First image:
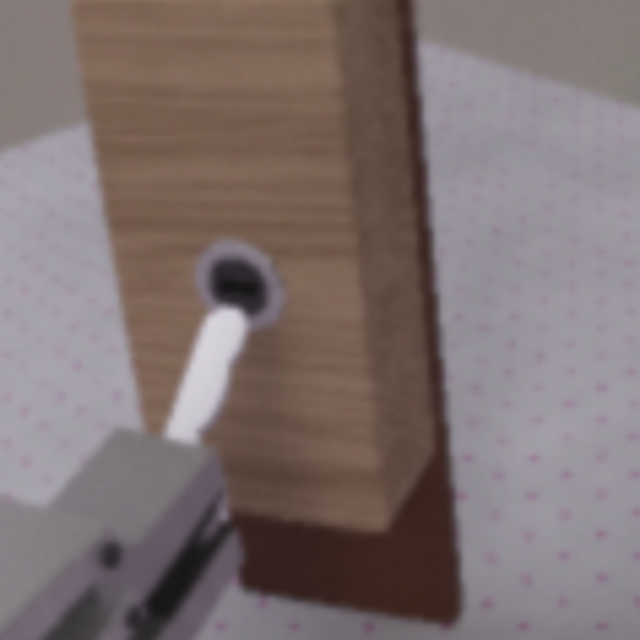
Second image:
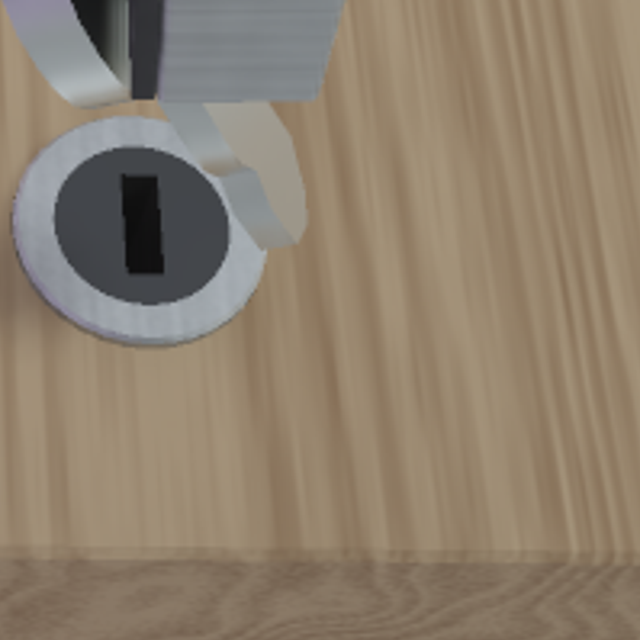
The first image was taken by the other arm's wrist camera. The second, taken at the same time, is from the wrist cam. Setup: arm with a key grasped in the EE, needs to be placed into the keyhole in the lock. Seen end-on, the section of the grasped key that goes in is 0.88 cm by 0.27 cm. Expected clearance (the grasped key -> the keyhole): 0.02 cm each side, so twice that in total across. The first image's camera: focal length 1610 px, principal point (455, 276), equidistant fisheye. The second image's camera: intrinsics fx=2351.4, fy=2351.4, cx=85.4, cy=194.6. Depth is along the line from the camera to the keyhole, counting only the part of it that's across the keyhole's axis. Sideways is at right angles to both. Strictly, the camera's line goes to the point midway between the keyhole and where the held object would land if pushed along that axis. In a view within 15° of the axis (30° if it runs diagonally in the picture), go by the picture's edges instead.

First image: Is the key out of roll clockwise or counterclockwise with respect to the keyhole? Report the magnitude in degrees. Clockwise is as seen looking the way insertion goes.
2 deg clockwise
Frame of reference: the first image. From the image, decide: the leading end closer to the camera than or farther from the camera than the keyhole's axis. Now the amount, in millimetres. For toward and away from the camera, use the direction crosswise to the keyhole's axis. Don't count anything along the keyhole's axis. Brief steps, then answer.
The first image: leading end at (233, 311), keyhole at (238, 287)
The second image: leading end at (288, 211), keyhole at (142, 224)
Let g be the gap along the axis, d the offset away from the first image's camera, and s the offset to the right in the first image
s ≈ 2.8 mm
In the first image it looks 4.2 mm out along the axis: 0.62 g + 0.78 d - 0.01 s = 4.2
In the second image it looks 9.6 mm across the axis (right is positive): -0.93 d - 0.38 s = 9.6
Solving: g = 21.2 mm, d = -11.5 mm
Answer: 11.5 mm closer
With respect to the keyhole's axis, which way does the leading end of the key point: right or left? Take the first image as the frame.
left
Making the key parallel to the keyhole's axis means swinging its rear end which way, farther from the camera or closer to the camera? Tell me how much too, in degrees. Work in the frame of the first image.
23 deg closer
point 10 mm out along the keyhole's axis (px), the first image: (218, 308)
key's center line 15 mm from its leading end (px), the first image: (210, 376)
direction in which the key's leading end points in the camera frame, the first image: [0.24, -0.84, 0.49]
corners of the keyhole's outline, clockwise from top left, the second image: (120, 174), (157, 175), (164, 275), (126, 274)
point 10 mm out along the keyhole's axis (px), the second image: (165, 165)
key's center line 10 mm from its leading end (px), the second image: (245, 150)
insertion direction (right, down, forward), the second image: [-0.16, 0.48, 0.86]
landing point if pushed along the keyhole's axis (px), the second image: (226, 336)
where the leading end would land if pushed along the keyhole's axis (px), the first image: (276, 264)
